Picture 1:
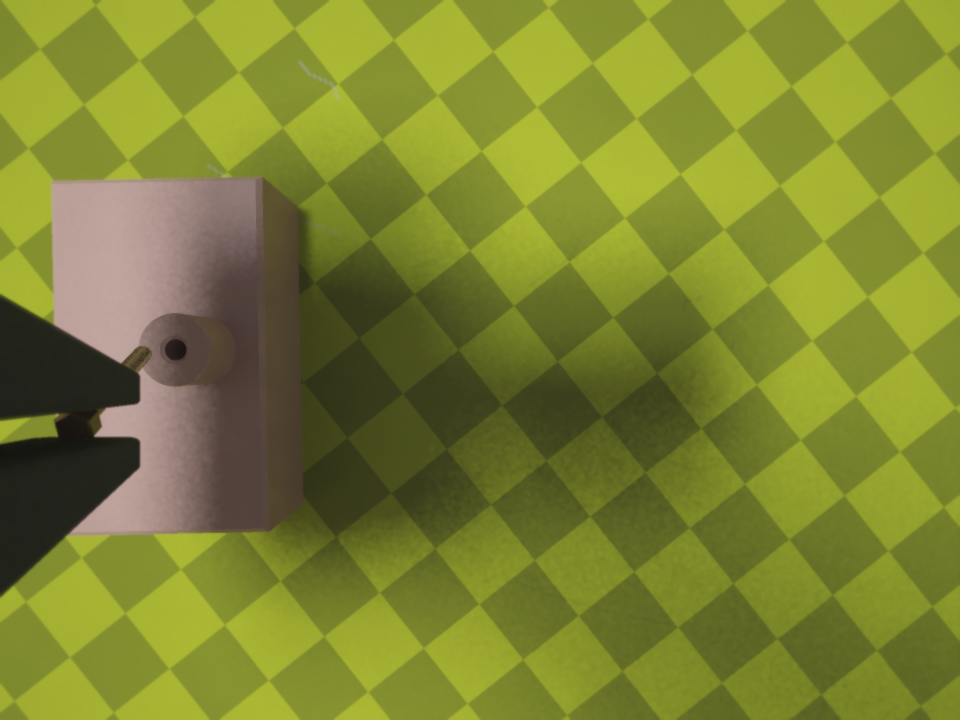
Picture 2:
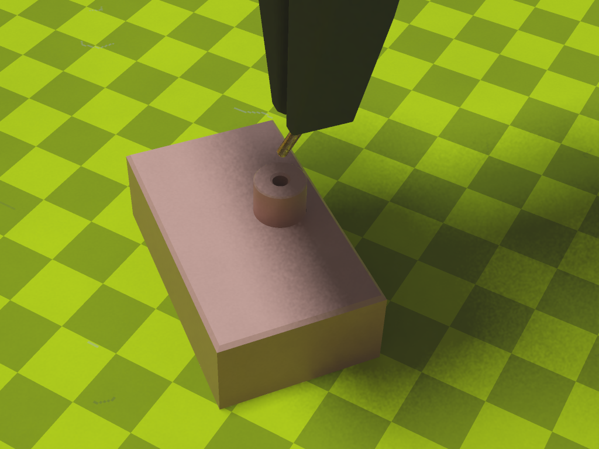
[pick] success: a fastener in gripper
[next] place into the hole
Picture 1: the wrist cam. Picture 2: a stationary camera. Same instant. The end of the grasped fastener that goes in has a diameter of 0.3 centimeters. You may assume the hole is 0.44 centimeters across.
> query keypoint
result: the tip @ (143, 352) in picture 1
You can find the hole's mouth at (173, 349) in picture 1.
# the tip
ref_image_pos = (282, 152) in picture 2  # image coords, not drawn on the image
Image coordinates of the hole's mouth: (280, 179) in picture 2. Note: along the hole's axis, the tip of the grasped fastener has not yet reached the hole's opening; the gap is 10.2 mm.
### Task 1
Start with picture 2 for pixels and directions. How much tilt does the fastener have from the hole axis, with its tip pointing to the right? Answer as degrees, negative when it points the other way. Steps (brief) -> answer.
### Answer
Tip at (282, 152)
10 mm back along its center line: (294, 135)
If it were straight, that would be at (282, 123)
The difference has a component of 11.7 px to the right
At about 3.89 px/mm, that's 11.7 / 3.89 = 3.0 mm
Its back end leans asin(3.0 / 10) = 17° that way, so its tip points to the left
=> -17
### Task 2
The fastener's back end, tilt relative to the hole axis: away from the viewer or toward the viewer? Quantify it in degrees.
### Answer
21° toward
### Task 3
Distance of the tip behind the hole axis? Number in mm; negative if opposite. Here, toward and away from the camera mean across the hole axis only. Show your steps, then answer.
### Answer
Picture 2: tip at (282, 152), hole at (280, 179)
Picture 1: tip at (143, 352), hole at (173, 349)
Let g be the gap along the axis, d the offset away from picture 2's camera, and s the offset to the right in picture 2
s ≈ 0.4 mm
In picture 2 it looks 7.1 mm out along the axis: 0.74 g + 0.67 d = 7.1
In picture 1 it looks 0.7 mm across the axis (down is positive): -0.94 d + 0.34 s = 0.7
Solving: g = 10.1 mm, d = -0.6 mm
=> -0.6
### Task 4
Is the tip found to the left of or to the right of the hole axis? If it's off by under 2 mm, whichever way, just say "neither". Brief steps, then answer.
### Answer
Tip at (282, 152), hole at (280, 179)
Gap along the axis ≈ 10.2 mm
Pushed straight in, it lands at (281, 180)
Its miss has a component of 1.3 px to the right
Scale that way ≈ 3.68 px/mm
Offset = 1.3 / 3.68 = 0.4 mm
=> neither
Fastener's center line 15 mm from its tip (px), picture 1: (107, 392)
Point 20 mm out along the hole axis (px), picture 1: (107, 347)
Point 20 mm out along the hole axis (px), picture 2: (281, 122)
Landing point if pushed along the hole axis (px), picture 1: (174, 353)
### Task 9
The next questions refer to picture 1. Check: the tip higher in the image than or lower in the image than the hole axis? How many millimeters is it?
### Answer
0.7 mm lower
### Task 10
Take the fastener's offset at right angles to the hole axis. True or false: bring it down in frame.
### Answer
False
